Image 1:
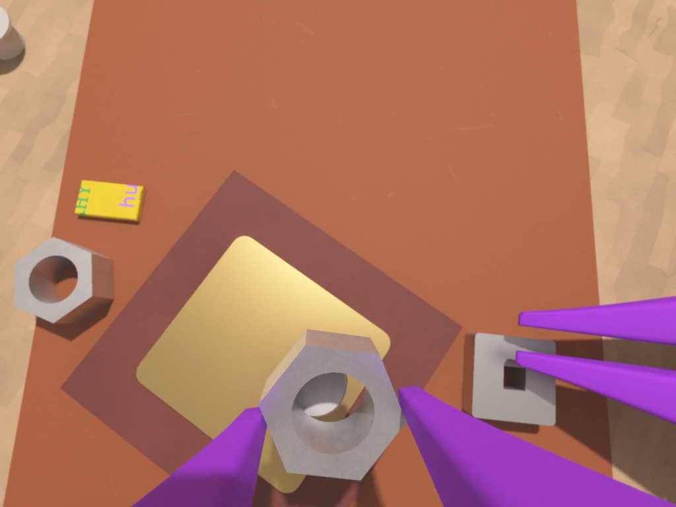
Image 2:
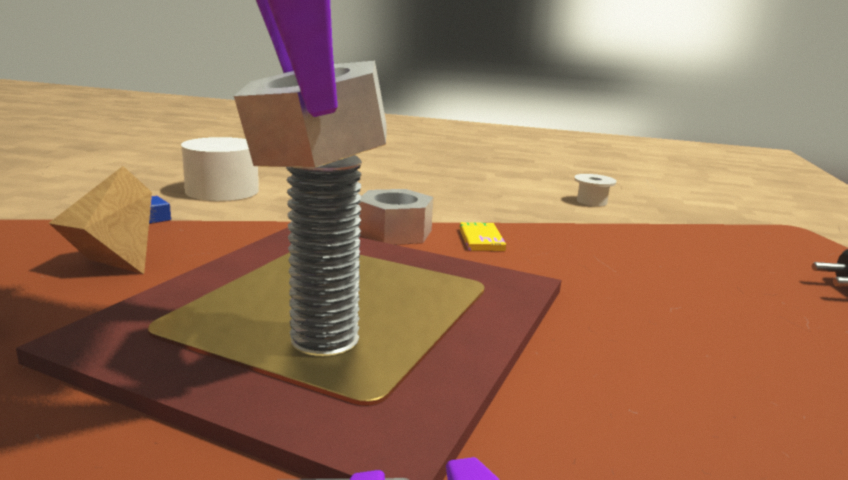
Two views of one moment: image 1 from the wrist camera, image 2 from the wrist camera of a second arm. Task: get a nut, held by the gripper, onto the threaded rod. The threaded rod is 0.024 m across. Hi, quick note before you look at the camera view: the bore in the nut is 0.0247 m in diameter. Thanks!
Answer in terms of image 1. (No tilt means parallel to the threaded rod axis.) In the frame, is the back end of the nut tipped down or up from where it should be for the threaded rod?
down

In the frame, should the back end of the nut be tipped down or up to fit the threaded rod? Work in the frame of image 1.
up

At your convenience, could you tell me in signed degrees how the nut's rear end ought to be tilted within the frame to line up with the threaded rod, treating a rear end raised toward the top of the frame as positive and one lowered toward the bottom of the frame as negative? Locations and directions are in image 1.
+13°

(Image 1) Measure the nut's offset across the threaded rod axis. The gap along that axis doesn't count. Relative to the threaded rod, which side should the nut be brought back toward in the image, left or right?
Left

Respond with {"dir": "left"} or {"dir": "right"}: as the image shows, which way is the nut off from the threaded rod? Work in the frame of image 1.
{"dir": "right"}

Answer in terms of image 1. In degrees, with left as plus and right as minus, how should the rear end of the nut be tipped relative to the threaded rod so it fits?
+3°

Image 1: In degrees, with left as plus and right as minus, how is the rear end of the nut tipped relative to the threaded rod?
-3°

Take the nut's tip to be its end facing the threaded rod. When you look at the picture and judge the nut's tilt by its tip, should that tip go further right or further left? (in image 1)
The tip should go further right.
